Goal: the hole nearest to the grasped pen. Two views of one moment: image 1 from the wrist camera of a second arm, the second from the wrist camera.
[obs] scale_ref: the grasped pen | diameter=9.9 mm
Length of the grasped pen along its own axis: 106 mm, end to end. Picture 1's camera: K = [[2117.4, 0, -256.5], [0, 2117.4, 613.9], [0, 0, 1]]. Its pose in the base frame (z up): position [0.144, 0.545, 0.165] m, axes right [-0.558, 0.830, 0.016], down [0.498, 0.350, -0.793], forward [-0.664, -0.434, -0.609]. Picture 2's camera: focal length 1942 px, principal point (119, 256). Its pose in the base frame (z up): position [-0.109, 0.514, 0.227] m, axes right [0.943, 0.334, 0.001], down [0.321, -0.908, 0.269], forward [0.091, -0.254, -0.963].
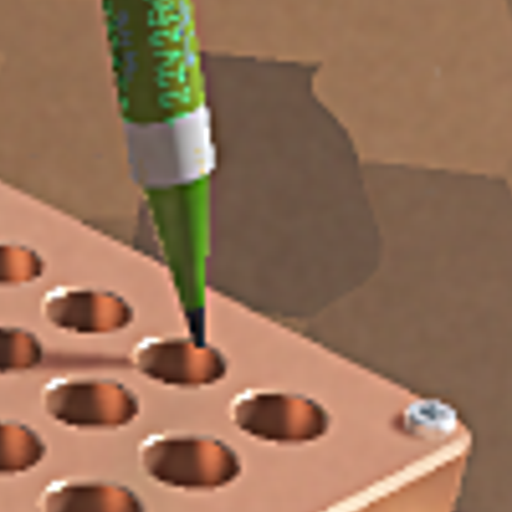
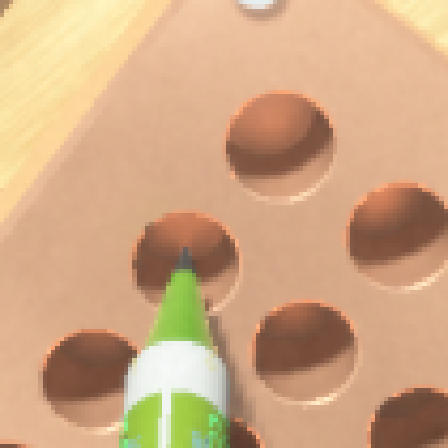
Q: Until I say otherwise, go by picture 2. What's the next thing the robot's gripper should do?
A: Swing the grasped pen's tail end 6° right and 16° to the near side, pivoting on its leading end. Shift the grasped pen 2.2 mm to the far side. Then guide it straight in.
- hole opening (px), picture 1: (179, 360)
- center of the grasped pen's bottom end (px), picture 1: (199, 347)
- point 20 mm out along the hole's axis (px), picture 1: (202, 219)
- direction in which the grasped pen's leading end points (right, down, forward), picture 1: [0.24, 0.84, 0.48]
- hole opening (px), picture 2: (186, 266)
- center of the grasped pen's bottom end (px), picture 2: (186, 251)
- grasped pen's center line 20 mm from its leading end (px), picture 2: (179, 360)
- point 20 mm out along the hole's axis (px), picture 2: (193, 322)
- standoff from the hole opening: 2.3 mm
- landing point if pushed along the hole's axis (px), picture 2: (185, 246)
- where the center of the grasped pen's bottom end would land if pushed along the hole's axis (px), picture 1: (197, 362)
